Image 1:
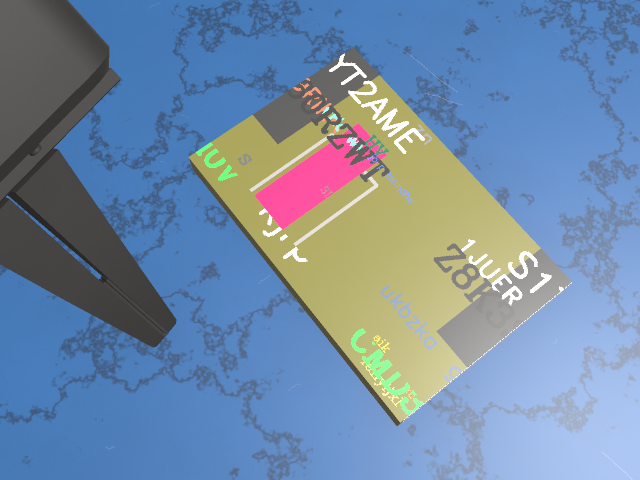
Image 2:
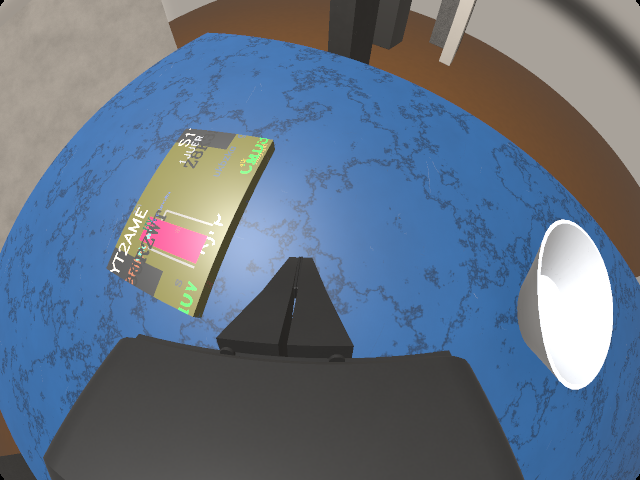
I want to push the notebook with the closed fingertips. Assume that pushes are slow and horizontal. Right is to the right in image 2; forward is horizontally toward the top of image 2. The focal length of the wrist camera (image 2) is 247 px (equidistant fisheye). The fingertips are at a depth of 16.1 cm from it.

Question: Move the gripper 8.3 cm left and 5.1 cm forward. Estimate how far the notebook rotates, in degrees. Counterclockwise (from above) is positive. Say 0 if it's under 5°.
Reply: 8

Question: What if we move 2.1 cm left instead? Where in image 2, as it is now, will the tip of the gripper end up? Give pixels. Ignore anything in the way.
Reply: (269, 260)
